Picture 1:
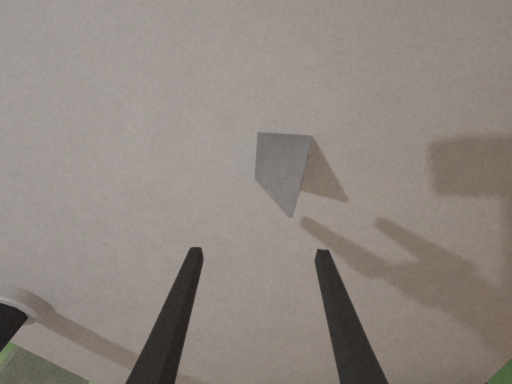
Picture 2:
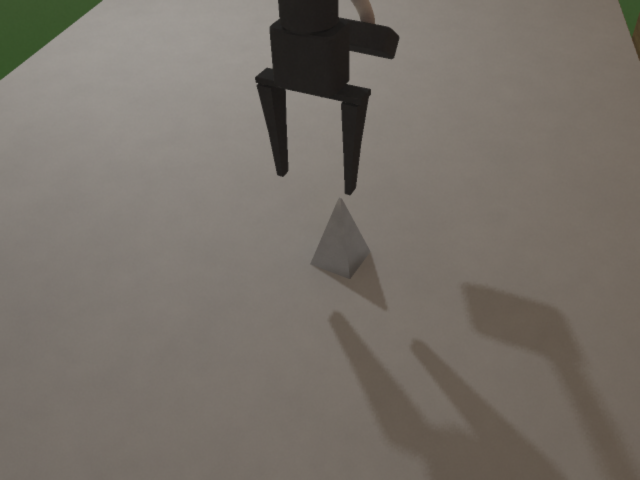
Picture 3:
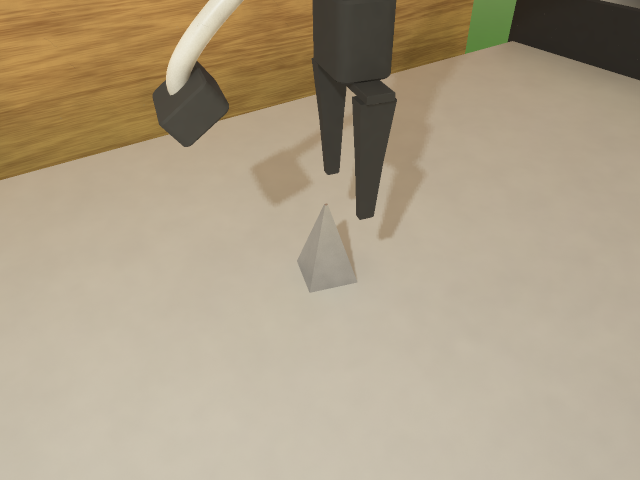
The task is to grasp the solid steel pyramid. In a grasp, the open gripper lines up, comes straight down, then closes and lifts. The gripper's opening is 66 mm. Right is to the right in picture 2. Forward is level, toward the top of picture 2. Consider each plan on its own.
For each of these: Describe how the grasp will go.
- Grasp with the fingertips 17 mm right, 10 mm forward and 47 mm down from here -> It's held firmly, and lifts cleanly.
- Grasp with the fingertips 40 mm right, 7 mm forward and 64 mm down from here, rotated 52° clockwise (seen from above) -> It slips out as the fingers close.
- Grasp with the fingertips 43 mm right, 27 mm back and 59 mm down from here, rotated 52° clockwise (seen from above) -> A finger hits the solid steel pyramid on the way in.
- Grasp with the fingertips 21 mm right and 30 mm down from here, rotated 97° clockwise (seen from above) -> It's held firmly, and lifts cleanly.
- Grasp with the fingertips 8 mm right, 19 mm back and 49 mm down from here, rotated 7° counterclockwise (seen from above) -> The fingers miss it, and close on air.
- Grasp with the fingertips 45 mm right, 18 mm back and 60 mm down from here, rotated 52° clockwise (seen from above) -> A finger catches its edge, and pushes it aside.
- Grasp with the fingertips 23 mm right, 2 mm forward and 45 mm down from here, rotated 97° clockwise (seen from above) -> It's held firmly, and lifts cleanly.
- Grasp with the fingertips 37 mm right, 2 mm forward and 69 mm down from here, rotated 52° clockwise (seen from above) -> It slips out as the fingers close.
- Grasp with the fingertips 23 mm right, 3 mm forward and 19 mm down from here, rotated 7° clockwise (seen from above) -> The fingers miss it, and close on air.
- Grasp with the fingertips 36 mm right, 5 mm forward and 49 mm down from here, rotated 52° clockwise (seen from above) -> It slips out as the fingers close.
